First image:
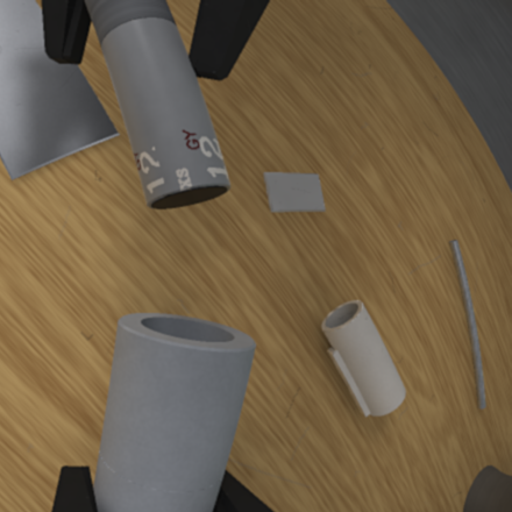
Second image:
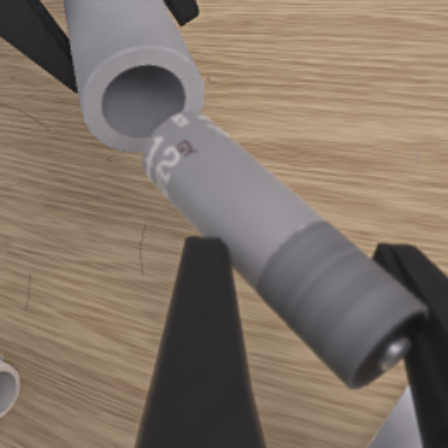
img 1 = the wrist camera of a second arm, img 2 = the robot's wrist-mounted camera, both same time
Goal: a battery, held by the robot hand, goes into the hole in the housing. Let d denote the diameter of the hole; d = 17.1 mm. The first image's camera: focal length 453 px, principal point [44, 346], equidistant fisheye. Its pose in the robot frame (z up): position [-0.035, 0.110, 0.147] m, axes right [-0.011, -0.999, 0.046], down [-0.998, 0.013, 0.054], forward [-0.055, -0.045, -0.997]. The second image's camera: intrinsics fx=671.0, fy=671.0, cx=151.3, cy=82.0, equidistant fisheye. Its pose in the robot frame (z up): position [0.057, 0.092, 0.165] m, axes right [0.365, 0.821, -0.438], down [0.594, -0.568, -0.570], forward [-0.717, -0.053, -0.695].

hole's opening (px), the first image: [187, 328]
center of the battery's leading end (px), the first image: [189, 198]
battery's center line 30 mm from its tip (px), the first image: [141, 43]
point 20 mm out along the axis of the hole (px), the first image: [203, 215]
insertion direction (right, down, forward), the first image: [-0.09, 0.96, 0.28]
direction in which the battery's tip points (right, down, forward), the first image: [0.21, 0.97, 0.06]
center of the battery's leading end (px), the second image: [177, 146]
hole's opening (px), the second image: [143, 102]
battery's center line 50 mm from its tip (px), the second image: [391, 351]
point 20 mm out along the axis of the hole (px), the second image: [163, 162]
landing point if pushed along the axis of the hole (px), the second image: [152, 81]
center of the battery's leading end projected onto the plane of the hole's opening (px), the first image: [172, 331]
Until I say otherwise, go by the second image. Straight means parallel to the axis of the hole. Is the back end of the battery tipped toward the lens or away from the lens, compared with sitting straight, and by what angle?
Away from the lens, 8.6°
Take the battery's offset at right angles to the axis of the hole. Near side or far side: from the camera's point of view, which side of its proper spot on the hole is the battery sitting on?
Near side
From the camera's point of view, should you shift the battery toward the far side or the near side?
The far side
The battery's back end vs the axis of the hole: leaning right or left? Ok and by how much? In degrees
right, 19.5 degrees
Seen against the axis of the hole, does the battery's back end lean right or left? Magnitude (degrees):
right, 19.5 degrees
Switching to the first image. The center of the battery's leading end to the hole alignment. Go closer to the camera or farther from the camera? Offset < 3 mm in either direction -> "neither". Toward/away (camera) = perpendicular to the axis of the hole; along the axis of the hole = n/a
farther
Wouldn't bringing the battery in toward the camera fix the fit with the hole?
No
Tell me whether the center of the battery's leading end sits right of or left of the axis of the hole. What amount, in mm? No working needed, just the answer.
left, 3 mm
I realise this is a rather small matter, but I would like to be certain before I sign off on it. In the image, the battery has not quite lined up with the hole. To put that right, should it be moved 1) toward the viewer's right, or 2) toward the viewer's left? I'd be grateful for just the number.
1
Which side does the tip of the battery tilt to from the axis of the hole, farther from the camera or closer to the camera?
closer
